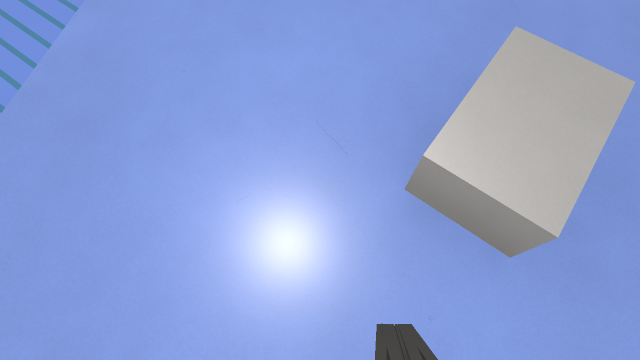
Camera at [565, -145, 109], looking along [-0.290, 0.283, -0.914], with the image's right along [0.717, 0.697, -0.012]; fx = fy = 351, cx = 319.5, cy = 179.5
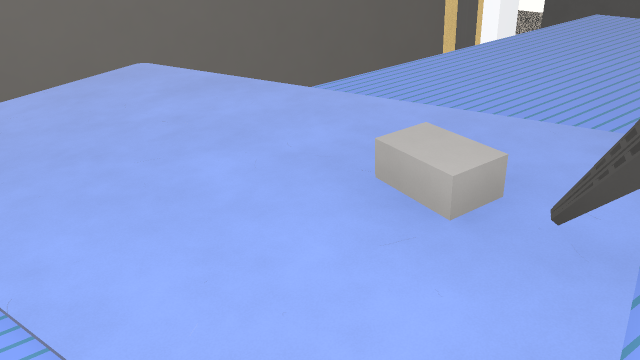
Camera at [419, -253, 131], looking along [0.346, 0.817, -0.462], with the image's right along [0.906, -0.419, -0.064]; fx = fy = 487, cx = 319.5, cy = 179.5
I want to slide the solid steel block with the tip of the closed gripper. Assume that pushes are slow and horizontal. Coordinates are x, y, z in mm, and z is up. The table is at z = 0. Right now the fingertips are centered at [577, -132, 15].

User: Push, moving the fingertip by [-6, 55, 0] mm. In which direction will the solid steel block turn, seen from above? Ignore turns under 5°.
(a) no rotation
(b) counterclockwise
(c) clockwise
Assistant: a

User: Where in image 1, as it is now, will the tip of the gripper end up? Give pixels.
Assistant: [495, 169]

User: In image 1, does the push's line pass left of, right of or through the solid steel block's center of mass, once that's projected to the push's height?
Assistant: Through it
